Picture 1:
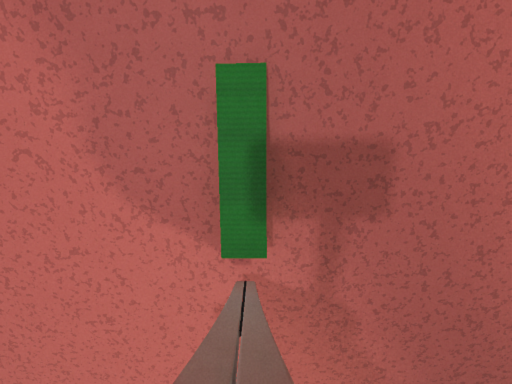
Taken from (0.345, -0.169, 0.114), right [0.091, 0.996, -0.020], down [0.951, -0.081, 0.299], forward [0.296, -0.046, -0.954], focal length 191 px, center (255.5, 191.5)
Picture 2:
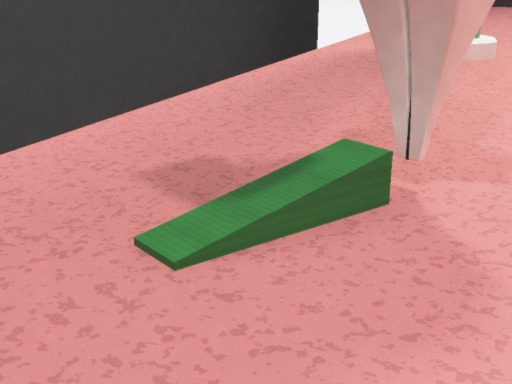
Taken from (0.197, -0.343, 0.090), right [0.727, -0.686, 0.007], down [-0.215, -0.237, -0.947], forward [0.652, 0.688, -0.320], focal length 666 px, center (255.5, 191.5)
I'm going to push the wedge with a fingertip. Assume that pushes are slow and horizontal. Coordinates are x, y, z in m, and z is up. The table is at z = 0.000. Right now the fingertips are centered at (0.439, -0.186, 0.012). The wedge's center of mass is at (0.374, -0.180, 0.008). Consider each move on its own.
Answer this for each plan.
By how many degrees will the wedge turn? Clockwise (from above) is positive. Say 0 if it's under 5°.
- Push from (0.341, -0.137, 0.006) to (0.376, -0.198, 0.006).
-45
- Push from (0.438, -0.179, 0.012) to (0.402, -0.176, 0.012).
0
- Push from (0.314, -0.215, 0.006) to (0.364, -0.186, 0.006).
16
